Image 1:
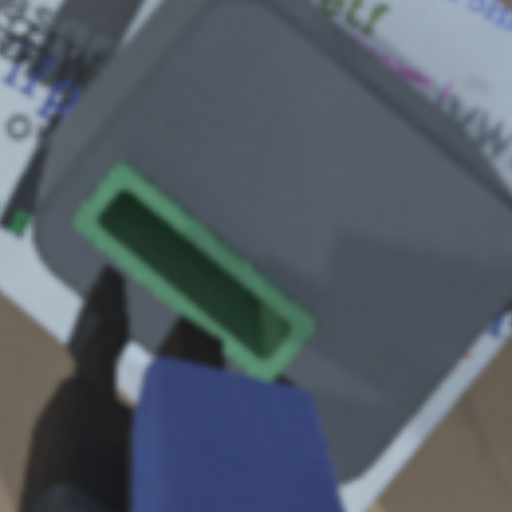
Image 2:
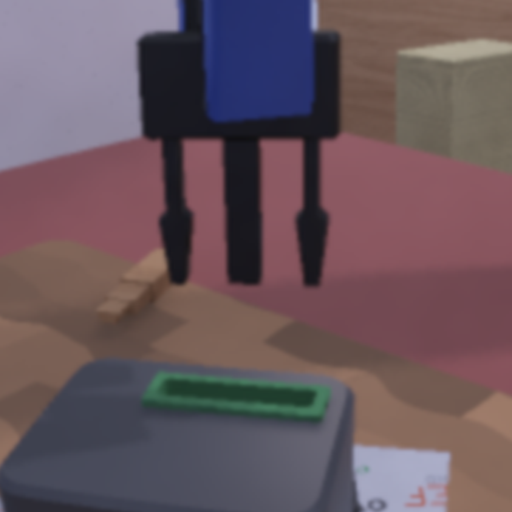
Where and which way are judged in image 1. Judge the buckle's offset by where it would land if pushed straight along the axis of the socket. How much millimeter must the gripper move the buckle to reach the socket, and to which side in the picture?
1.3 mm to the right

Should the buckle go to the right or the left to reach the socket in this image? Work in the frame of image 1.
The right

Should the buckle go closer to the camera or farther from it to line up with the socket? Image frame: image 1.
Farther

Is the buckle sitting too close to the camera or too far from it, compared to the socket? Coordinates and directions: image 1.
Too close

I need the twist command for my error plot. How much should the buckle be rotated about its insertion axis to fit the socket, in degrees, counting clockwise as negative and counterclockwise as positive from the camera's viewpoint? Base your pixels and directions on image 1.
-7°

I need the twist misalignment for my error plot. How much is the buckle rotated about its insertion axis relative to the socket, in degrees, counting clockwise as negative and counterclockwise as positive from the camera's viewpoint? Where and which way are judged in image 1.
7°

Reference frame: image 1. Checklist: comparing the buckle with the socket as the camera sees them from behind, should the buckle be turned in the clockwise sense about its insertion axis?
Yes

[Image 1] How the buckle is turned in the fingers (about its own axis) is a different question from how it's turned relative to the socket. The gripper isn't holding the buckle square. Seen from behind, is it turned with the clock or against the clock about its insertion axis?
It's turned with the clock.
